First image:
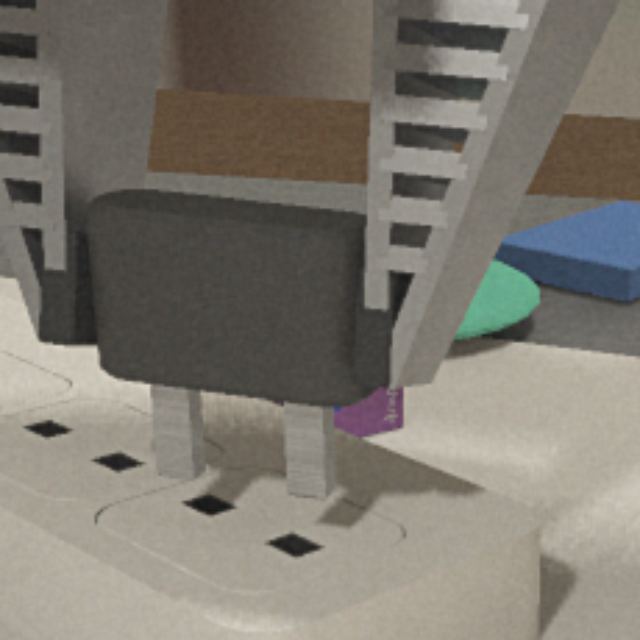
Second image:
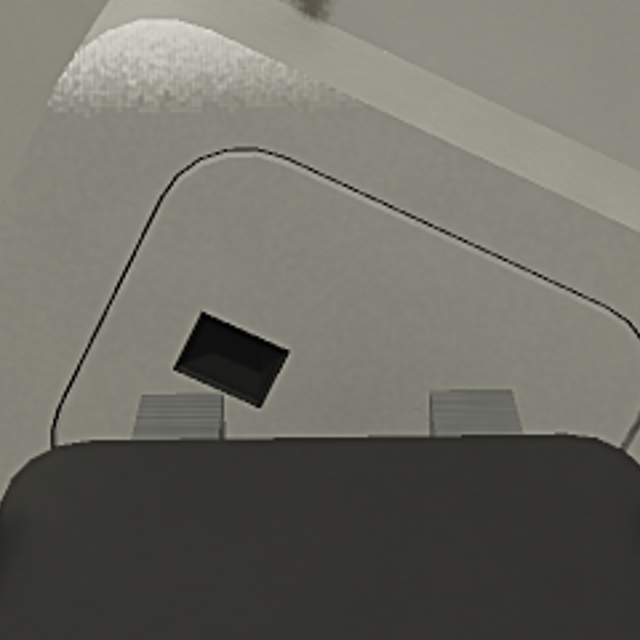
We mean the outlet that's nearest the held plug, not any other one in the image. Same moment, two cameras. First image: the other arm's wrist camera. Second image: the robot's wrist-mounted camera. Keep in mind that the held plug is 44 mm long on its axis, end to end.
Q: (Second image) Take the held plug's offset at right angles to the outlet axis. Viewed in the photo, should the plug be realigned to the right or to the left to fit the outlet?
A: Right
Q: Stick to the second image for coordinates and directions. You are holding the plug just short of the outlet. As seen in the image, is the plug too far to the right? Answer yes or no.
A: No
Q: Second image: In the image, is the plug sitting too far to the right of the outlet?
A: No
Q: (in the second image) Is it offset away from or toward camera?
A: Toward
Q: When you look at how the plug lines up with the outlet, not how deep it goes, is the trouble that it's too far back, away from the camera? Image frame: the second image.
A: No
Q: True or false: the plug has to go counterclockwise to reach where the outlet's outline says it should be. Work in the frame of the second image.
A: False.
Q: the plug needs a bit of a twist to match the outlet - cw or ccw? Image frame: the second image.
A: cw
